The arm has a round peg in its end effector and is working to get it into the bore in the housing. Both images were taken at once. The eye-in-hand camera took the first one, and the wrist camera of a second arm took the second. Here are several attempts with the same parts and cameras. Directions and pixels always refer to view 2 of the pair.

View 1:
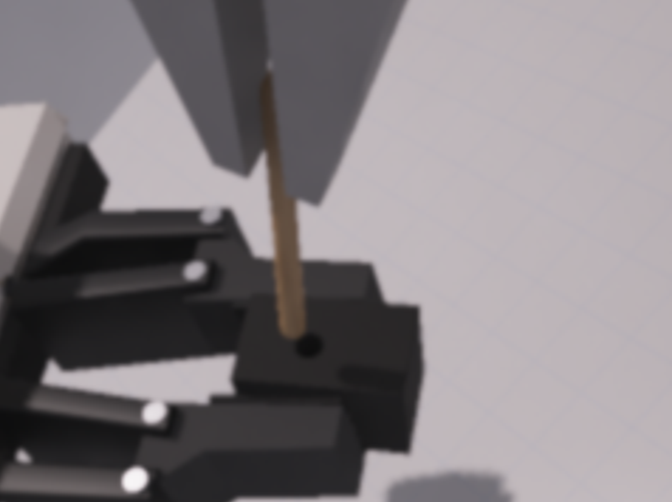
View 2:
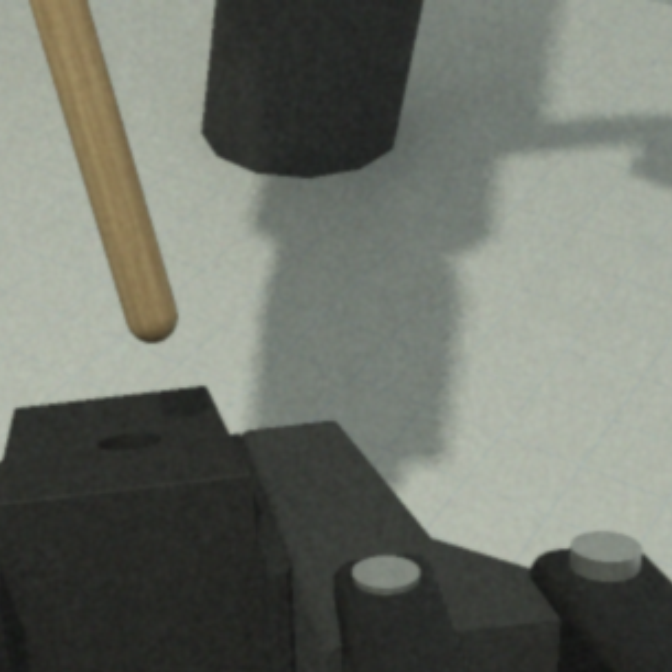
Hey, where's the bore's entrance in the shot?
(129, 441)
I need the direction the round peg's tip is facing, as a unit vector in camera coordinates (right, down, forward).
[0.30, 0.92, 0.25]

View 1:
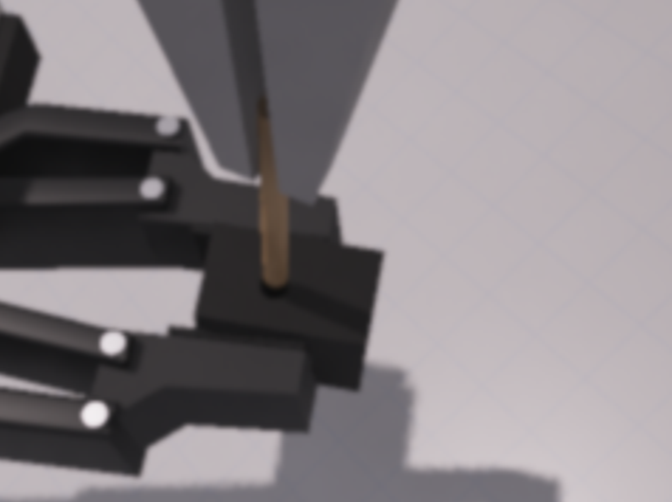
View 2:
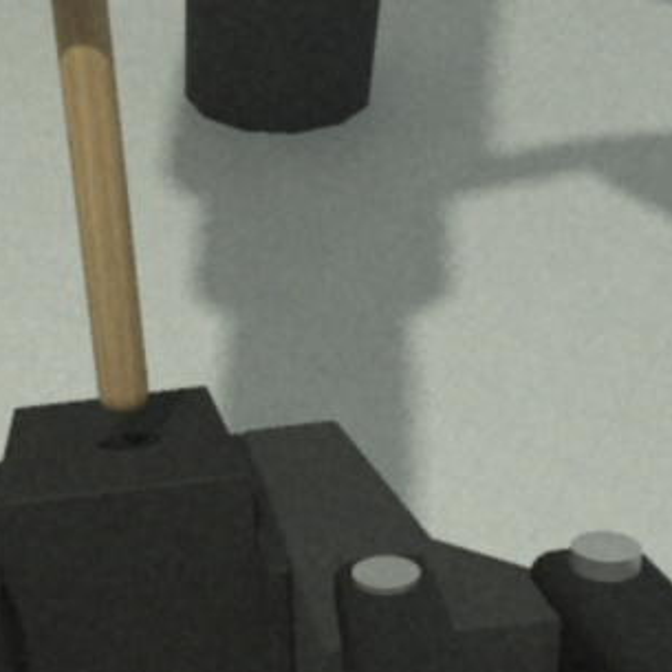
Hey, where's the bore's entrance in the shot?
(129, 441)
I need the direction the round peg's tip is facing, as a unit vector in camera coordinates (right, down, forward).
[0.11, 0.94, 0.32]

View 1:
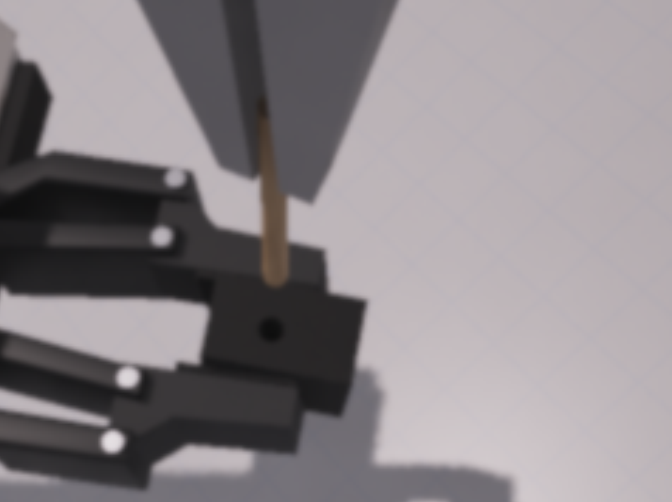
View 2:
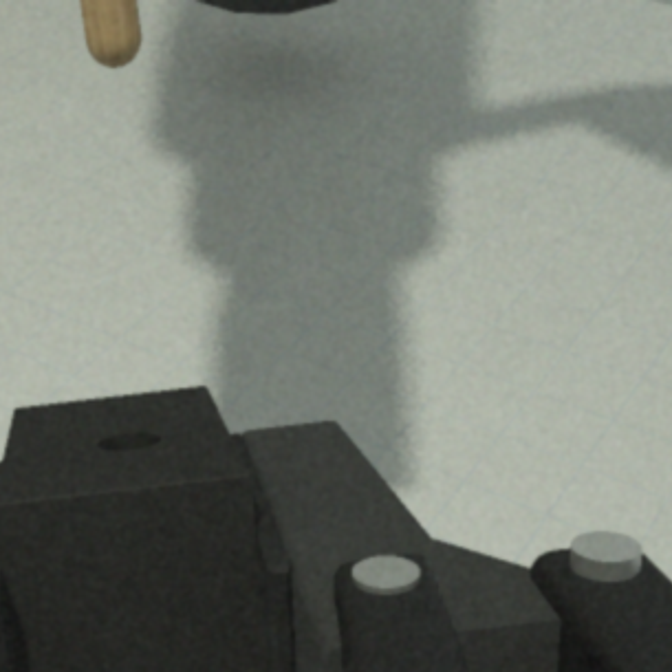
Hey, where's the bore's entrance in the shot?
(129, 441)
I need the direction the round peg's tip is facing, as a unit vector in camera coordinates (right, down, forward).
[0.15, 0.92, 0.37]
